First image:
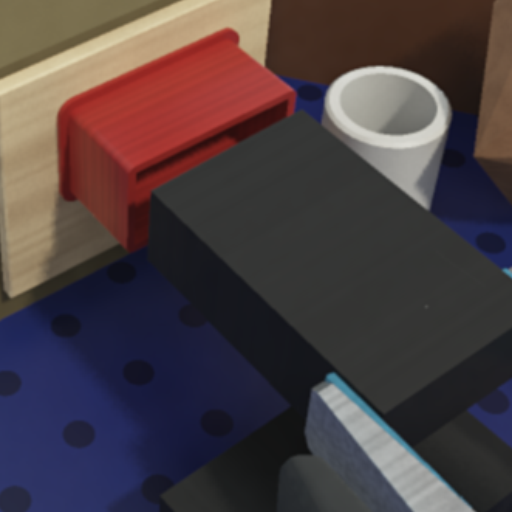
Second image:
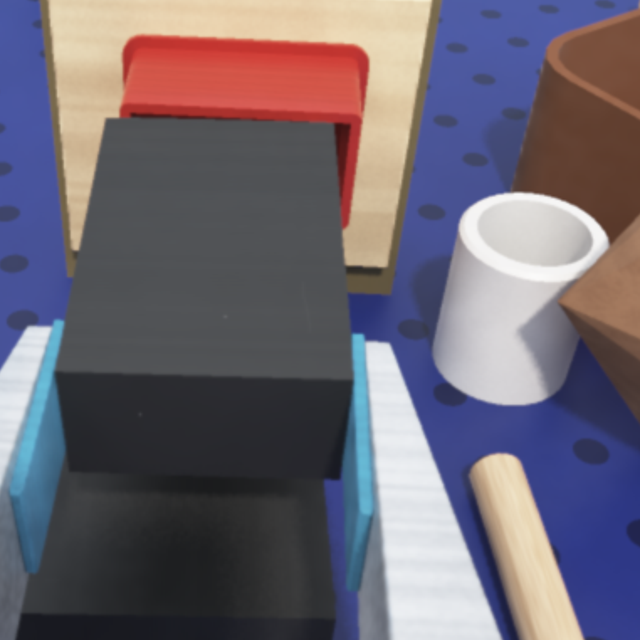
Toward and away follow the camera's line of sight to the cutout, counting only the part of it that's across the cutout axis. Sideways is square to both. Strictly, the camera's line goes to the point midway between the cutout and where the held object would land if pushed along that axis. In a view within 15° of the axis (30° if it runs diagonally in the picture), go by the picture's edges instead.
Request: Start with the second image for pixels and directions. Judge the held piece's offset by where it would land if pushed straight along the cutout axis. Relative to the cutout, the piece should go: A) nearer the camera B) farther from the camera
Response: B
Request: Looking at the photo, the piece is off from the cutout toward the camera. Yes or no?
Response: Yes
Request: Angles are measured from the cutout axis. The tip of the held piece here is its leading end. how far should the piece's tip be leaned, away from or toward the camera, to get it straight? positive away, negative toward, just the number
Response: +2°
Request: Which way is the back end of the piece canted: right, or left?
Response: It's canted right.
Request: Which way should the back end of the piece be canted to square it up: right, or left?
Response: It should be canted left.
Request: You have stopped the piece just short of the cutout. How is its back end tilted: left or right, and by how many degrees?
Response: Right, 2°
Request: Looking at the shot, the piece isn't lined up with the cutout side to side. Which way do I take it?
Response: Right
